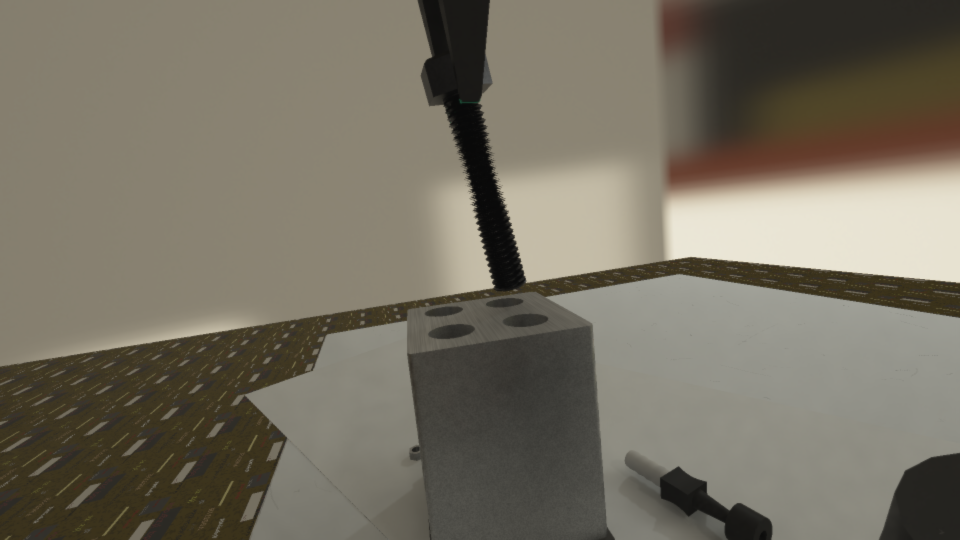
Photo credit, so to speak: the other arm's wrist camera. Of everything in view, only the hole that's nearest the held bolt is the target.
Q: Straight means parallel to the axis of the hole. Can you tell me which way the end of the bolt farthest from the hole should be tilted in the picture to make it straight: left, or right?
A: Right
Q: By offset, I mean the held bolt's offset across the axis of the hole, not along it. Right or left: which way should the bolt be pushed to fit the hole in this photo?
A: It should be pushed to the left.
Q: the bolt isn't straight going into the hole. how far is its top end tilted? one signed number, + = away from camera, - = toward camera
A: -5.7°
